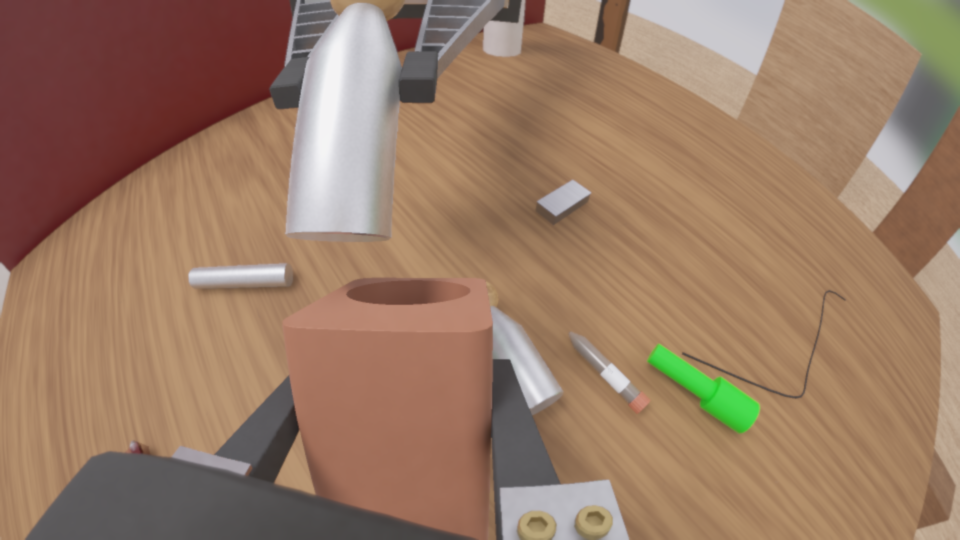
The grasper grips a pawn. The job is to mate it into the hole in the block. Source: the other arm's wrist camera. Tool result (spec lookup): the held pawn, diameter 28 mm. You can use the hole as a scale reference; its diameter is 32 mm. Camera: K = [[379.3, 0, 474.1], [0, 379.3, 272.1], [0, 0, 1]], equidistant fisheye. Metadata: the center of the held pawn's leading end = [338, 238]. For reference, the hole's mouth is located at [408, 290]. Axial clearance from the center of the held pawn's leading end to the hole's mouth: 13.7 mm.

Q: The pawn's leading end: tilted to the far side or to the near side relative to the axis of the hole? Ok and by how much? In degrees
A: 7° to the near side
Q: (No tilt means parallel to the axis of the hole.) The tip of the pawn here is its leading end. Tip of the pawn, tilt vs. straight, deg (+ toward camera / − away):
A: 7°
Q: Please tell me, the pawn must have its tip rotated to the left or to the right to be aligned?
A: To the right.
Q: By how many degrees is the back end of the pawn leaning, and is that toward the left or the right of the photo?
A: 3°, toward the right.
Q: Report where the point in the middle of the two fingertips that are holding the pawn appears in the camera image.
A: [348, 92]
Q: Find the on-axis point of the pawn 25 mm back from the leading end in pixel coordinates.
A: [344, 145]
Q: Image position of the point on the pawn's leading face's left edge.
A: [288, 237]
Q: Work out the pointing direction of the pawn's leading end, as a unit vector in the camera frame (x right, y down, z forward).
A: [-0.02, 1.00, 0.01]
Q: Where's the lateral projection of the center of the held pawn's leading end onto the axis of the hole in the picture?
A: [407, 237]
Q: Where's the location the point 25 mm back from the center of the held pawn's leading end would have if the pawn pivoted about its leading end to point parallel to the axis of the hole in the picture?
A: [338, 142]
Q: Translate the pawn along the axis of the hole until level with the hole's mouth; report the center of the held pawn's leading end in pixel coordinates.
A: [340, 290]
